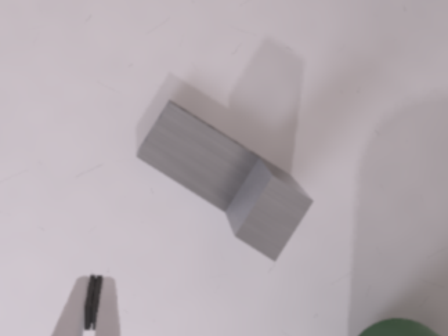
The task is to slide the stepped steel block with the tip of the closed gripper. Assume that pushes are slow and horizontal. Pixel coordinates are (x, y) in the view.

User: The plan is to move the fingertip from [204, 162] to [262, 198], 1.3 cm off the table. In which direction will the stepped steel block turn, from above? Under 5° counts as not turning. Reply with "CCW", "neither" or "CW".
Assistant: neither
